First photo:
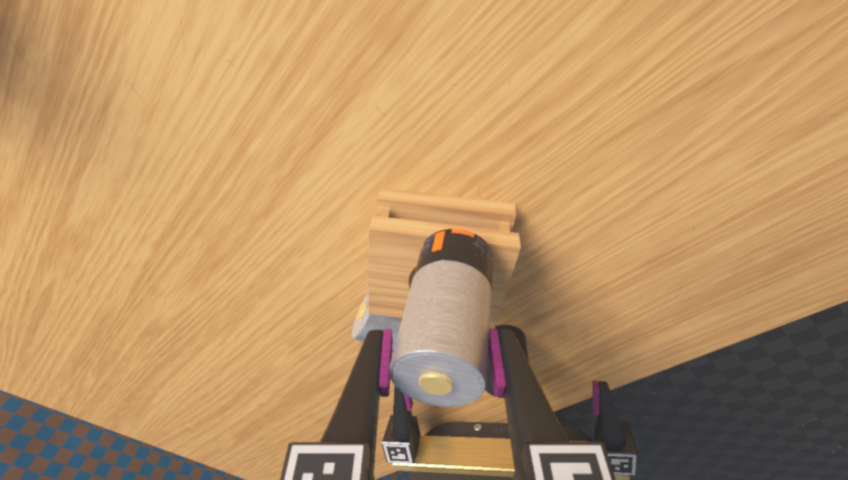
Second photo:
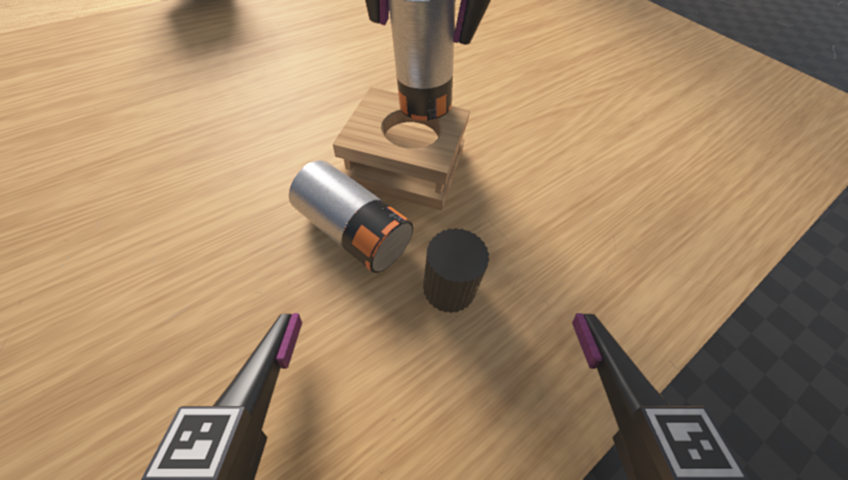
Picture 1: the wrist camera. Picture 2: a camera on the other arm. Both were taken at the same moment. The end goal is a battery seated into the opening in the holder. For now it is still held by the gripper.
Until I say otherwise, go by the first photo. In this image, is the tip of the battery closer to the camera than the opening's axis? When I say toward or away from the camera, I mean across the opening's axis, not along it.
Yes
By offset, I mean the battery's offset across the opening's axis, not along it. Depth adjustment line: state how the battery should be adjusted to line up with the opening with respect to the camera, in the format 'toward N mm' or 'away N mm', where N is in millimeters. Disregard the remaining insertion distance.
away 16.4 mm
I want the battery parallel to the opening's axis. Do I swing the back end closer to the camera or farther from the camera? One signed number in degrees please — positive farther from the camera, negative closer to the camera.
0.5
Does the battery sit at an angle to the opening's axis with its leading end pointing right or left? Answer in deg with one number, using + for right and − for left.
5.1
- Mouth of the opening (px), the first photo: (445, 284)
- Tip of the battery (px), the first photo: (456, 256)
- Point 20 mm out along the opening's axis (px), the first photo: (443, 326)
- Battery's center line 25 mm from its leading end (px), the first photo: (447, 310)
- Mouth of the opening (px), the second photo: (411, 127)
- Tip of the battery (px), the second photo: (425, 104)
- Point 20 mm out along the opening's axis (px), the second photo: (412, 88)
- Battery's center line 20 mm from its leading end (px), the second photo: (424, 64)
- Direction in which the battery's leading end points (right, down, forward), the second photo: [0.04, 0.57, 0.82]
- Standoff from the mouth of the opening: 1.7 mm
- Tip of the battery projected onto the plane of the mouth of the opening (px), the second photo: (425, 107)
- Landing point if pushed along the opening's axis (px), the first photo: (456, 253)
